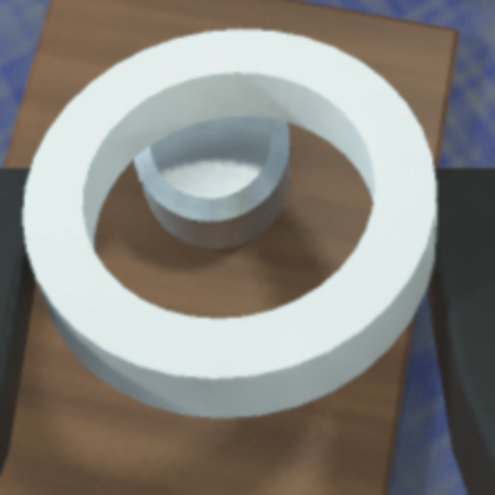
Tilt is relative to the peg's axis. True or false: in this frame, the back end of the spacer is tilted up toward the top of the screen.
True

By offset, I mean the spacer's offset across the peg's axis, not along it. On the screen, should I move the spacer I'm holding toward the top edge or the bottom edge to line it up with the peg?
top

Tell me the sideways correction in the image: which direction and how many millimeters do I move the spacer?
Left, 3.4 mm

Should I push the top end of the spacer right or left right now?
Right

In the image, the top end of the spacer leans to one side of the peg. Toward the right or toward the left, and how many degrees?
Toward the left, 3°

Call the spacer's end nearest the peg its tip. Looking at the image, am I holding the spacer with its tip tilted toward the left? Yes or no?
No
